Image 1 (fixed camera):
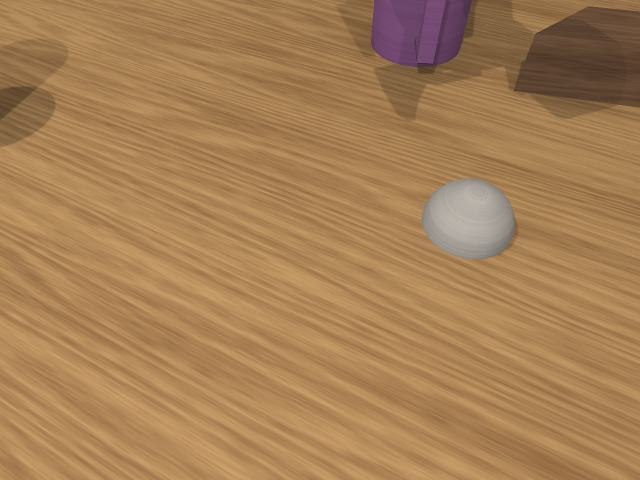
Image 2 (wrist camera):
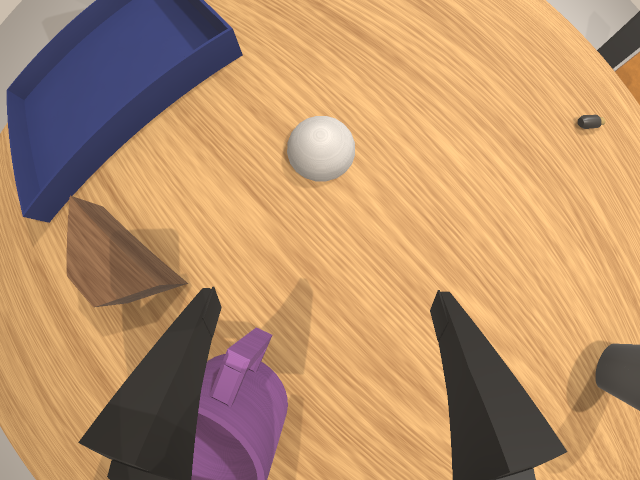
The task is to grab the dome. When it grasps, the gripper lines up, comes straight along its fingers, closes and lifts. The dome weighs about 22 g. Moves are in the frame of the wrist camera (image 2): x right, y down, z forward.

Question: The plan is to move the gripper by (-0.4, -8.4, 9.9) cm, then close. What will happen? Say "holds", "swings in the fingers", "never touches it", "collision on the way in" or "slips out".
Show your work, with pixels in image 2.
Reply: Open fingertips: (260, 152) and (375, 152)
Their height above the table: 1.9 cm
Way in: clear.
The fingers overlap it by 0.6 cm from their tips.
They meet a corner or a slope.
That's too steep for friction to hold.
Answer: slips out

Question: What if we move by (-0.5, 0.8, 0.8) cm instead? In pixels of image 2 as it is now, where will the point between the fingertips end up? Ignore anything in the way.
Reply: (311, 317)

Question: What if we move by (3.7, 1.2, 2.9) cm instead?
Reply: (403, 312)

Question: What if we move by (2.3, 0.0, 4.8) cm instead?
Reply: (368, 282)

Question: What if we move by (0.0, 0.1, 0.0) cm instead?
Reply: (325, 303)
